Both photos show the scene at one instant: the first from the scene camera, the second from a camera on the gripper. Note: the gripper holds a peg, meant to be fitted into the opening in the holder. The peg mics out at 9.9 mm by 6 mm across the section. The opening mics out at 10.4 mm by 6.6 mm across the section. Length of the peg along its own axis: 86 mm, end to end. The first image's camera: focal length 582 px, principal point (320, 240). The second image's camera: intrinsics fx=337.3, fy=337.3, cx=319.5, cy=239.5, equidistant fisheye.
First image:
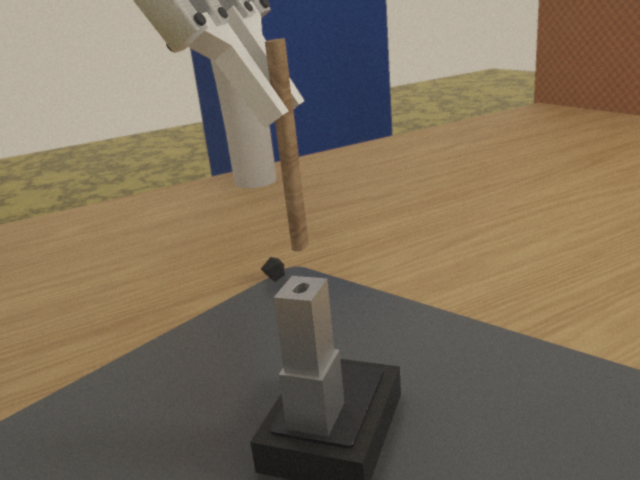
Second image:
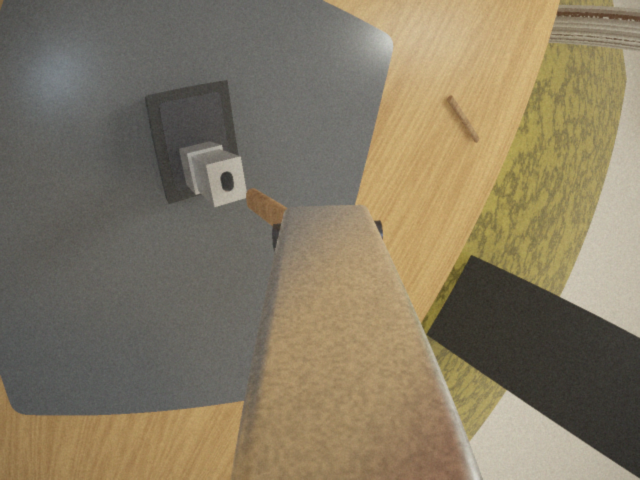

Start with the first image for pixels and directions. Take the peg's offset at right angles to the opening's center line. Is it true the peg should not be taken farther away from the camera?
No
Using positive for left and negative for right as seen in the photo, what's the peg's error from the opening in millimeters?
-1.8 mm
